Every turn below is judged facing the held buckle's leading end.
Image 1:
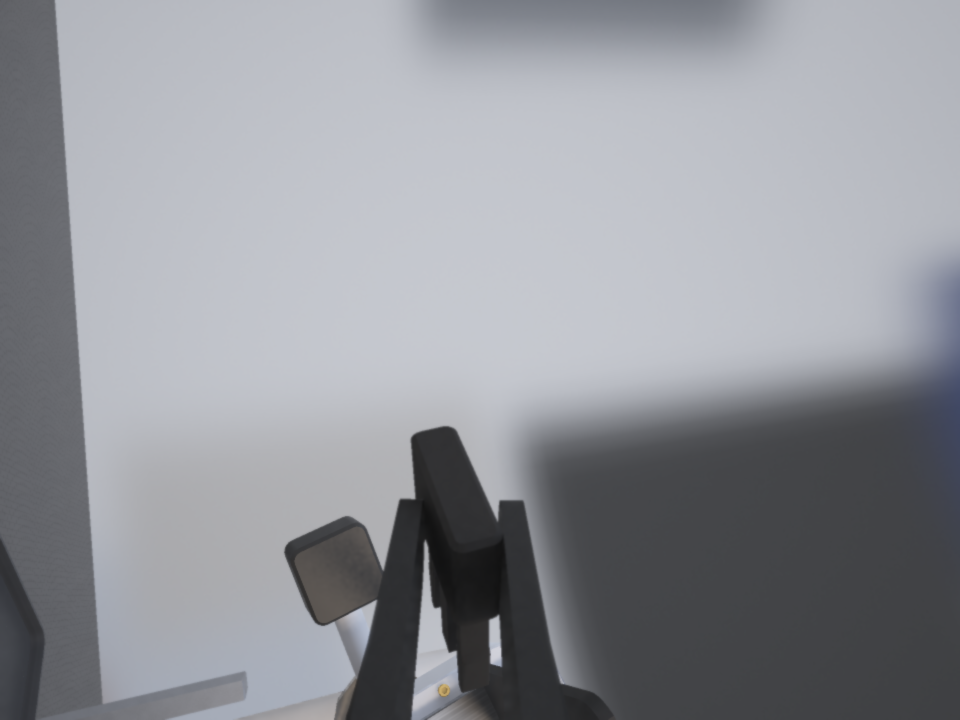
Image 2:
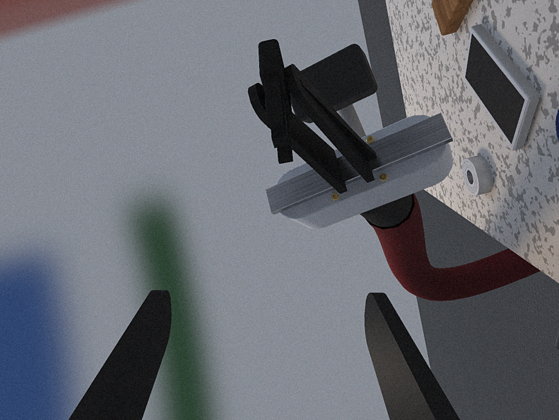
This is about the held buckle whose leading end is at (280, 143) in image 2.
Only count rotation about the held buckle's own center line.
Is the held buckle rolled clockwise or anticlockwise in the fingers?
clockwise
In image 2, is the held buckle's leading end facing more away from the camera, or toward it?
toward
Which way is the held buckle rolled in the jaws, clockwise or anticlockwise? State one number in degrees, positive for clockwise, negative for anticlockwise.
18
